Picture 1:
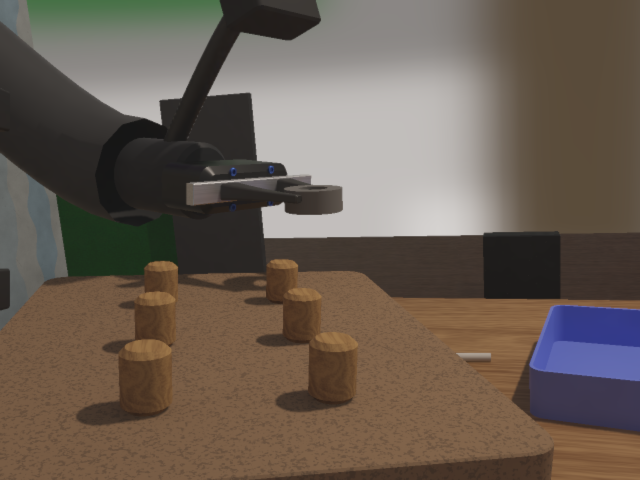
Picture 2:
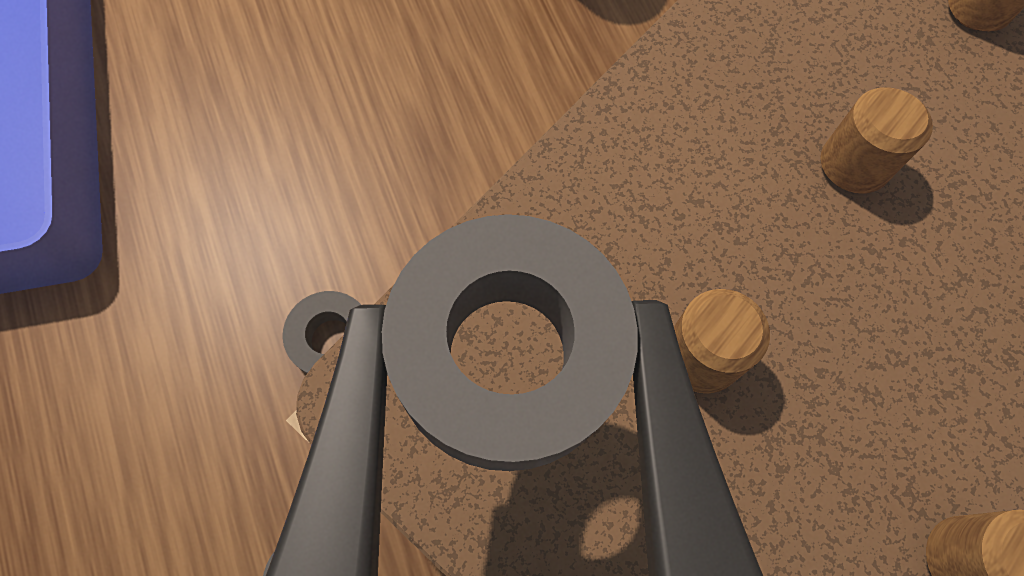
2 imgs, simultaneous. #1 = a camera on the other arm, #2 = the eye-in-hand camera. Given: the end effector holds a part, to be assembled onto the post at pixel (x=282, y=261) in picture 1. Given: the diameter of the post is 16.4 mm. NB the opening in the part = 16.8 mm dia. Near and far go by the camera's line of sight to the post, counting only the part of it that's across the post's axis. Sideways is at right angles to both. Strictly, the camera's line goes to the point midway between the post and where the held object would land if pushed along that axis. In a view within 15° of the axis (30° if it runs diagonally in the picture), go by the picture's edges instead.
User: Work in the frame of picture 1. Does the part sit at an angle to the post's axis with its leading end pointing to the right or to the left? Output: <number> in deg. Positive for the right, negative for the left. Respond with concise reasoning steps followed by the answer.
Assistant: Leading end at (313,210)
10 mm back along its center line: (313,193)
If it were straight, that would be at (314,193)
The difference has a component of 0.9 px to the left
At about 1.75 px/mm, that's 0.9 / 1.75 = 0.5 mm
Its back end leans asin(0.5 / 10) = 3° that way, so its leading end points to the right
=> +3
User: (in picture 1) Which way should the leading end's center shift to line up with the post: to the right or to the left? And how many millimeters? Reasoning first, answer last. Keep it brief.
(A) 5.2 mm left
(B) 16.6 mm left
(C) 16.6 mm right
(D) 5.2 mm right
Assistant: Leading end at (313,210), post at (282,261)
Gap along the axis ≈ 22.0 mm
Pushed straight on, it lands at (312,248)
Its miss has a component of 30.2 px to the right
Scale that way ≈ 1.82 px/mm
Offset = 30.2 / 1.82 = 16.6 mm
=> B
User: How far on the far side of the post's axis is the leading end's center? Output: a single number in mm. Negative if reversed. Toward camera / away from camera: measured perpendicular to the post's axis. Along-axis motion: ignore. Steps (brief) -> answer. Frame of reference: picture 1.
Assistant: Picture 1: leading end at (313,210), post at (282,261)
Picture 2: leading end at (507,355), post at (728,326)
Let g be the gap along the axis, d the offset away from picture 1's camera, and s the offset to the right in picture 1
s ≈ 16.6 mm
In picture 1 it looks 29.5 mm out along the axis: 0.98 g + 0.21 d - 0.01 s = 29.5
In picture 2 it looks -24.2 mm out along the axis: 0.42 g - 0.9 d + 0.1 s = -24.2
Solving: g = 21.9 mm, d = 39.0 mm
=> +39.0
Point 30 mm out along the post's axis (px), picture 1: (283,204)
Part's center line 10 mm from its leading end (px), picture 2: (509,337)
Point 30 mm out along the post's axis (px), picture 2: (788,261)
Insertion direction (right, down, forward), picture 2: [0.00, 0.36, 0.93]
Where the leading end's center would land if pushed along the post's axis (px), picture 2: (508,389)
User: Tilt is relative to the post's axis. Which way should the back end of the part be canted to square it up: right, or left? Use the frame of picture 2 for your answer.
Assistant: It should be canted left.
